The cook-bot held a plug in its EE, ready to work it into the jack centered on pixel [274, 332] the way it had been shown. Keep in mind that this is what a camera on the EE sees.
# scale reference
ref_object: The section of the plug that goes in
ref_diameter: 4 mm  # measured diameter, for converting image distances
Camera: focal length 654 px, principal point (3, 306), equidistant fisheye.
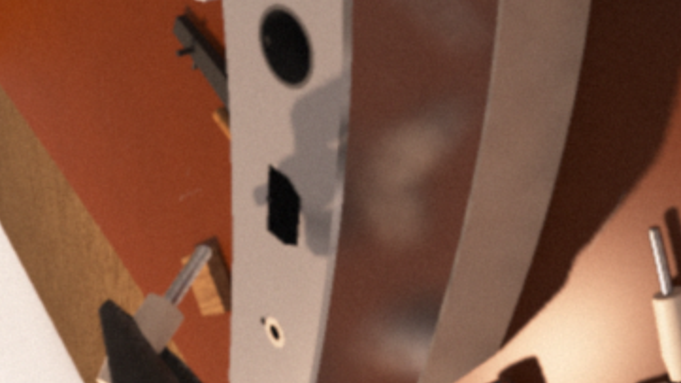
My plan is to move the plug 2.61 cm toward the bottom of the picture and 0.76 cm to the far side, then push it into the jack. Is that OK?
No. Tilt the plug's back end 31.2 deg toward the top of the picture, pivoting on its tip. Then make that move, and push it straight in.

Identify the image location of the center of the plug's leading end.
(205, 248)

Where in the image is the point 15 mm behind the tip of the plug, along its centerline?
(172, 297)

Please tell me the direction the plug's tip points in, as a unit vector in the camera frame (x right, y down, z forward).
[0.60, -0.79, 0.15]

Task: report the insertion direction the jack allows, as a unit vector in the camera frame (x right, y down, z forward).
[0.93, -0.36, 0.10]

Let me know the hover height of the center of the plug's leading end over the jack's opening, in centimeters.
1.25

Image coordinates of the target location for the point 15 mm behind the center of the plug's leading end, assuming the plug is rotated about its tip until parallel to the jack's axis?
(151, 269)

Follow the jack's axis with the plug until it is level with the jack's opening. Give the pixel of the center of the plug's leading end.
(247, 231)

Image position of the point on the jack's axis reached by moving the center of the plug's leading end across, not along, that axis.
(235, 351)

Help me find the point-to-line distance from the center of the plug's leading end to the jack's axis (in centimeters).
2.72
